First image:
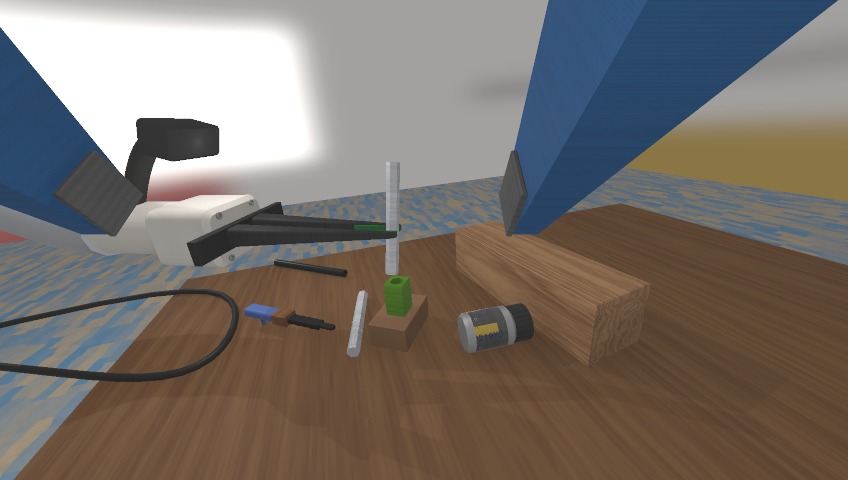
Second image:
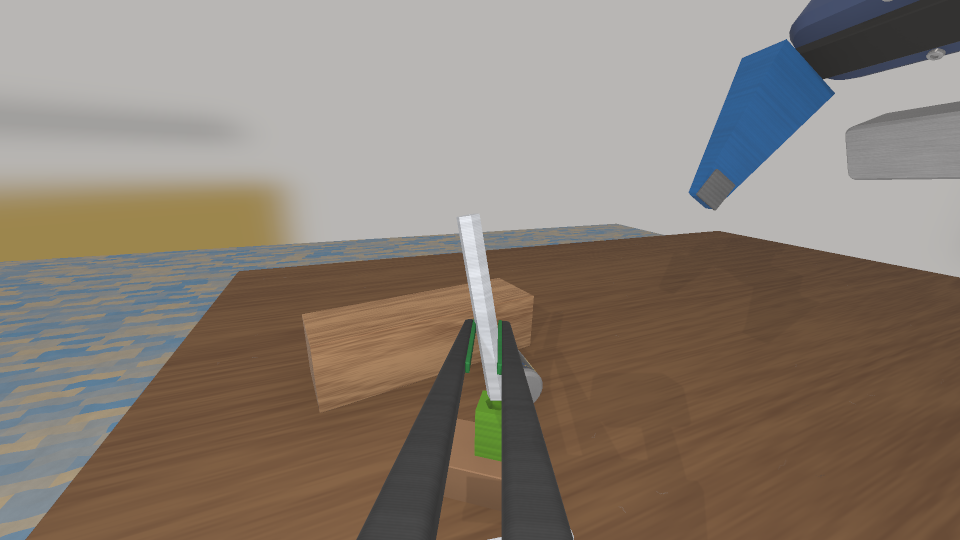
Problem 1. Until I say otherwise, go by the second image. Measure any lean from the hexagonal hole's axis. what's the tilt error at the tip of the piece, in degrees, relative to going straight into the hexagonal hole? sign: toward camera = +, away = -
+4°
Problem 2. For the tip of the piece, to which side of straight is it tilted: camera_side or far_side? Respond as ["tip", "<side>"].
["tip", "camera_side"]
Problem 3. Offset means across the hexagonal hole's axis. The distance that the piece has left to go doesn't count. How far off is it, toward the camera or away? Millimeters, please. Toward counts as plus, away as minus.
+2.5 mm
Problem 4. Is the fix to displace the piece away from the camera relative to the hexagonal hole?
Yes
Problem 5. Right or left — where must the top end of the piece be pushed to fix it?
It must be pushed to the right.
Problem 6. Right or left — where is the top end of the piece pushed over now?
It is pushed over to the left.
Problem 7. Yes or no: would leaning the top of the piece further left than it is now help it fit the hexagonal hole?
no
